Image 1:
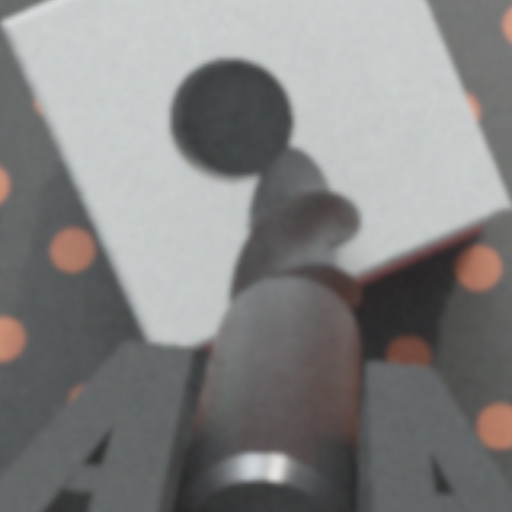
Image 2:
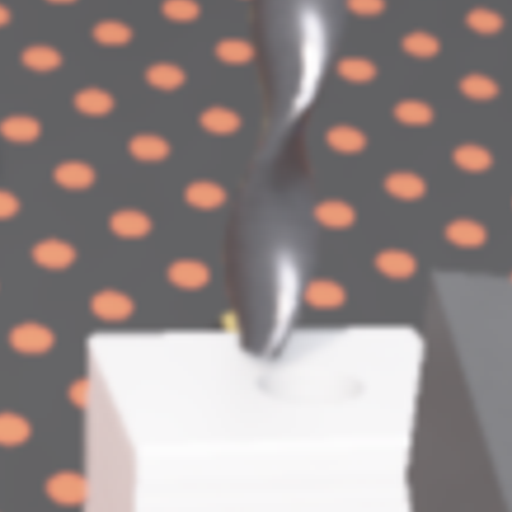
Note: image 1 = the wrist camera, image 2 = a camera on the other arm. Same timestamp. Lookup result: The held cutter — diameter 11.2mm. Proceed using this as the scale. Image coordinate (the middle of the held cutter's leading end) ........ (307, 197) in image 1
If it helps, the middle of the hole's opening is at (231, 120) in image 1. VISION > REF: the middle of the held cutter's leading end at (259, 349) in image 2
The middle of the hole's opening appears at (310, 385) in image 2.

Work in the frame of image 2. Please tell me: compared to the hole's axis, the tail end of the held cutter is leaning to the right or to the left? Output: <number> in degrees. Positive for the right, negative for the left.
4

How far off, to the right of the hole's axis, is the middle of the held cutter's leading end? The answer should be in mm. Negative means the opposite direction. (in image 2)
-6.1

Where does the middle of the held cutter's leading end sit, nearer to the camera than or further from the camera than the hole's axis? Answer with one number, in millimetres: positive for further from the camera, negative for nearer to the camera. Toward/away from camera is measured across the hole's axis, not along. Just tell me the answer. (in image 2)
8.9

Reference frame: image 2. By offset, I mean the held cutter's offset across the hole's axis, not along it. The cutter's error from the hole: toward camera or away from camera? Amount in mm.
Away from camera, 8.9 mm.

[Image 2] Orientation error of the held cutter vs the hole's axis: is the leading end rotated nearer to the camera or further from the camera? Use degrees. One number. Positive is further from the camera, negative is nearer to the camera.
-9

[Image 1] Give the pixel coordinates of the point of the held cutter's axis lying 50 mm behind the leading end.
(290, 329)

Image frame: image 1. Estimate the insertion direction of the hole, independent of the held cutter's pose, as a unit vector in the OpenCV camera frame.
[-0.06, -0.18, 0.98]

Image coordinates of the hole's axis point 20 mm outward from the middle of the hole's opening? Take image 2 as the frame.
(318, 218)

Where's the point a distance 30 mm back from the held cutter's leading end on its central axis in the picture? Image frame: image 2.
(288, 94)

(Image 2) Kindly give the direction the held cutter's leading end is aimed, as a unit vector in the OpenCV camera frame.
[-0.11, 0.97, 0.21]

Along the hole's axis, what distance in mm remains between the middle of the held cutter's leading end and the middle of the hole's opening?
1.0 mm

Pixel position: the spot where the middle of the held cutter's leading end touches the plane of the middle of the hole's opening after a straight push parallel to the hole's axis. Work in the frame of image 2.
(259, 357)

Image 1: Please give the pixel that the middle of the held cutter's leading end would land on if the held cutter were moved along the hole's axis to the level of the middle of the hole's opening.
(307, 196)
